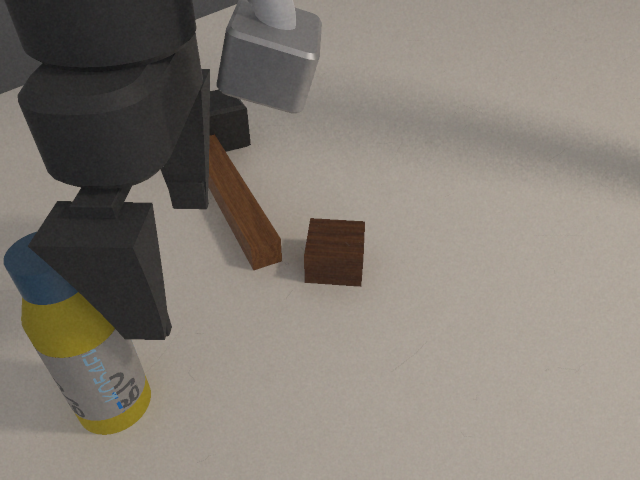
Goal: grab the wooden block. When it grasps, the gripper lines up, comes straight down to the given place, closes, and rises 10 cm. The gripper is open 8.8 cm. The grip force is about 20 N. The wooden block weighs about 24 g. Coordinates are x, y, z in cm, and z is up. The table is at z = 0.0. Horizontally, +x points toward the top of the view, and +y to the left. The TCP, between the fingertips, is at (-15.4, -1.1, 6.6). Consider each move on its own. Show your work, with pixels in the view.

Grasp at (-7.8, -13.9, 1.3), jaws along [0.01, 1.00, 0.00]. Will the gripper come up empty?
Open fingertips: (327, 239) and (450, 241)
Their height above the table: 1.3 cm
Way in: a finger hits the wooden block at (318, 235).
Answer: Yes

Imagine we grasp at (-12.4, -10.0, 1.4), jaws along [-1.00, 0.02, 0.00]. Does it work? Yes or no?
Open fingertips: (335, 343) and (335, 241)
Their height above the table: 1.4 cm
Way in: a finger hits the wooden block at (350, 228).
Answer: No

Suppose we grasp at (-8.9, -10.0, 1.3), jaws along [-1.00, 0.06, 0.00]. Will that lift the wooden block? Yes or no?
Open fingertips: (331, 298) and (336, 211)
Their height above the table: 1.3 cm
Way in: clear.
The fingers overlap it by 1.3 cm from their tips.
Width at the pads: 3.8 cm
Once gripped, the pads press on it head-on.
Weight: about 24 g
Center of mass: (335, 251), 0.1 cm horizontally from the middle of where it's gripped
The pads can hold that.
Answer: Yes

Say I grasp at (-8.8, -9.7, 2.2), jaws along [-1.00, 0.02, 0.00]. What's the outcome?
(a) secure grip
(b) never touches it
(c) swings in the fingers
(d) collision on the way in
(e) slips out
Open fingertips: (329, 288) and (330, 201)
Their height above the table: 2.2 cm
Way in: clear.
The fingers overlap it by 0.4 cm from their tips.
Width at the pads: 3.9 cm
Once gripped, the pads press on it head-on.
Weight: about 24 g
Center of mass: (335, 251), 0.4 cm horizontally from the middle of where it's gripped
The pads can hold that.
Answer: a
